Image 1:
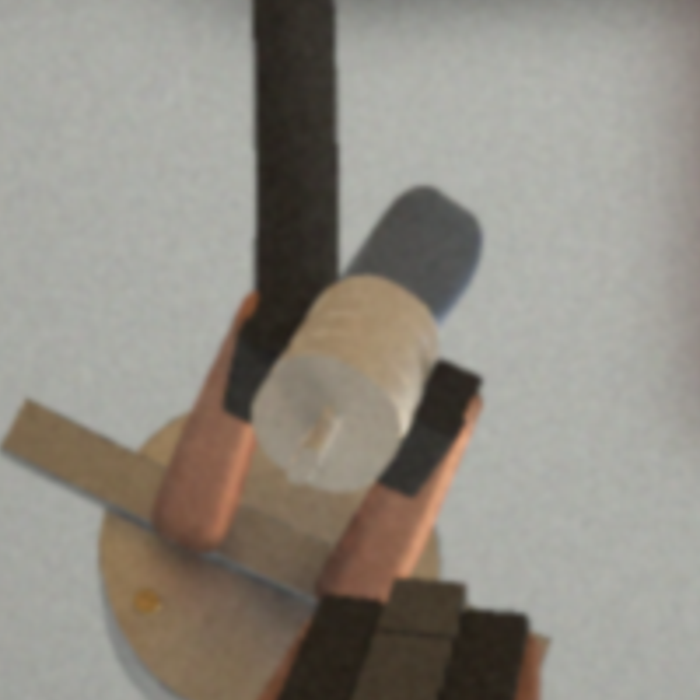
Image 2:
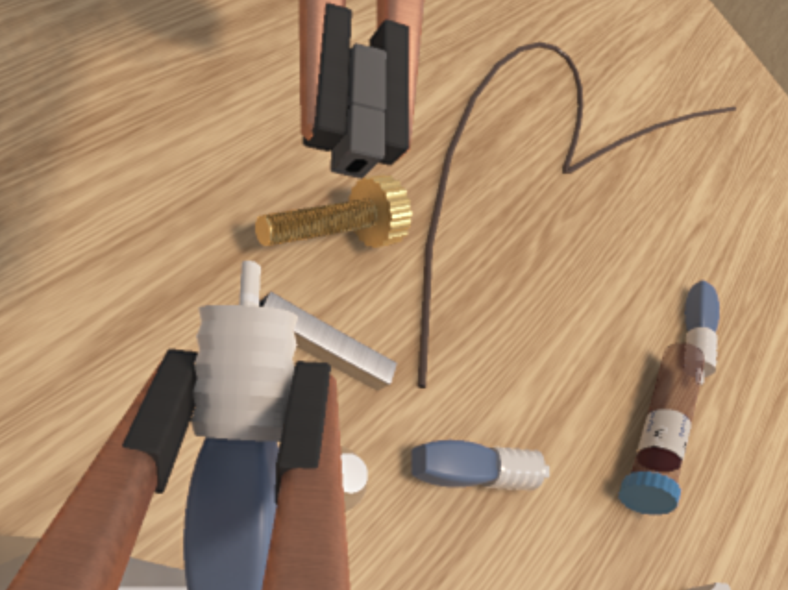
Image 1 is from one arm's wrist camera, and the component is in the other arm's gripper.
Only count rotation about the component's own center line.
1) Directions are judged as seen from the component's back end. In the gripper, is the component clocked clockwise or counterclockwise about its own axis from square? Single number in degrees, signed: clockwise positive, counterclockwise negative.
-9
